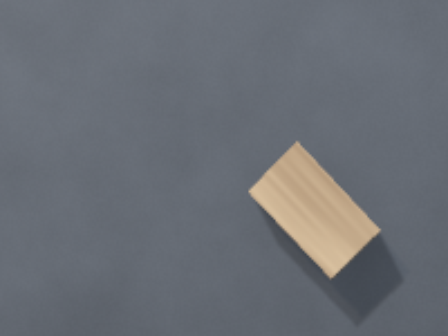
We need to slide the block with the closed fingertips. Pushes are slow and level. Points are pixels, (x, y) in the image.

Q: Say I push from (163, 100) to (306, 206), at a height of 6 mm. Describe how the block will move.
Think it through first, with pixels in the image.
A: In the image, it goes mostly right.
The center of mass is at (315, 212).
The push's line passes through the center of mass.
Pushing right, through the center of mass, slides it with almost no turn.
Answer: It slides along with almost no turn.
